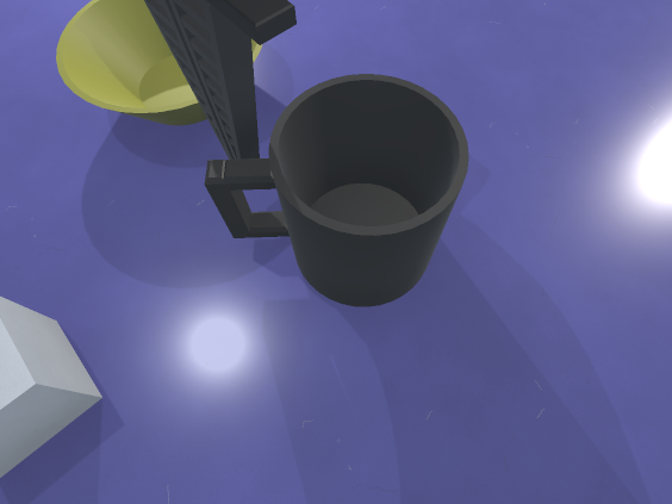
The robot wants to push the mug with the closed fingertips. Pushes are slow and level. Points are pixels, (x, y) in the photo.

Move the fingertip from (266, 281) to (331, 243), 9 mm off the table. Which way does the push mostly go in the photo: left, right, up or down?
right

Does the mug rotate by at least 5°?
No
